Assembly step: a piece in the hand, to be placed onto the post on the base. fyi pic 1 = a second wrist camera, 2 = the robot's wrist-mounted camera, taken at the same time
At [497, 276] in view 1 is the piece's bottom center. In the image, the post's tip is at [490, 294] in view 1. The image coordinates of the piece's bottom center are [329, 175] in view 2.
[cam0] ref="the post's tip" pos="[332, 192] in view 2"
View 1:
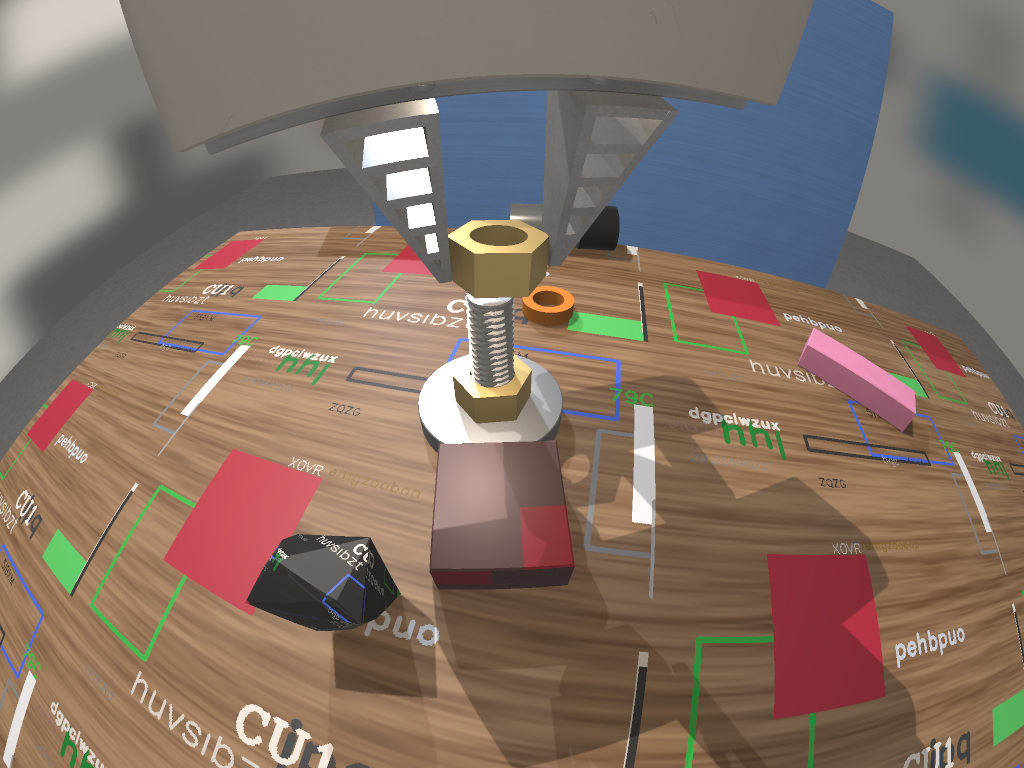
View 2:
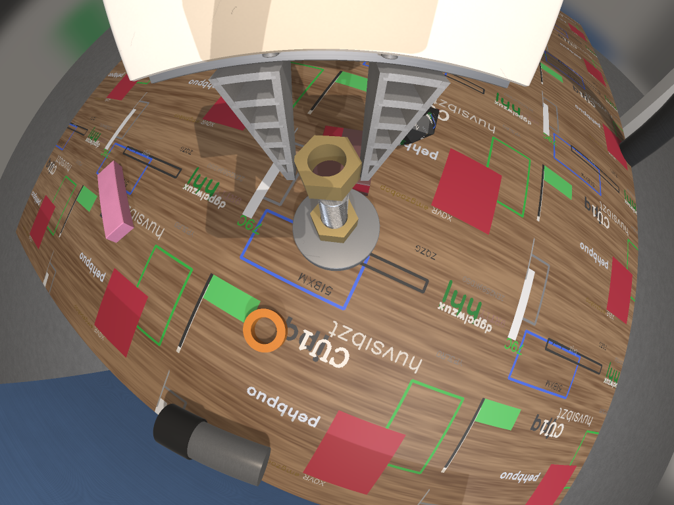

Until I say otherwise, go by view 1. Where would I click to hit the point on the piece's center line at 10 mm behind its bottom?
[498, 246]
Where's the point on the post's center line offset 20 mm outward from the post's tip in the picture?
[488, 236]
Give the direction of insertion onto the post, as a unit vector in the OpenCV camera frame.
[-0.01, 0.73, 0.68]
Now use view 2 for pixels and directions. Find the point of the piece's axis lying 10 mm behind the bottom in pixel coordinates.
[327, 164]
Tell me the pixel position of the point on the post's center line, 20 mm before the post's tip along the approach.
[331, 171]
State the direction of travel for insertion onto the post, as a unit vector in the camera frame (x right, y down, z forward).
[0.01, 0.22, 0.98]
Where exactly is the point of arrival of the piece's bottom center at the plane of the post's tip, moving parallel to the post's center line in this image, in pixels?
[329, 183]
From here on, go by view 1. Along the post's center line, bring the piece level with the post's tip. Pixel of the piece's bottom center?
[497, 301]
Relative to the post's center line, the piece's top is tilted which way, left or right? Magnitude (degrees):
Right, 2°
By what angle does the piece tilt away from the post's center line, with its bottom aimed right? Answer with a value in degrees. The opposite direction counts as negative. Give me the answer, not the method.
-2
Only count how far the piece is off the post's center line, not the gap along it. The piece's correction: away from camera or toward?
Away from the camera.
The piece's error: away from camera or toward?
Toward the camera.
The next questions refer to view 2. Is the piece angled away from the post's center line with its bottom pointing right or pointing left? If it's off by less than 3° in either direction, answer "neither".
neither
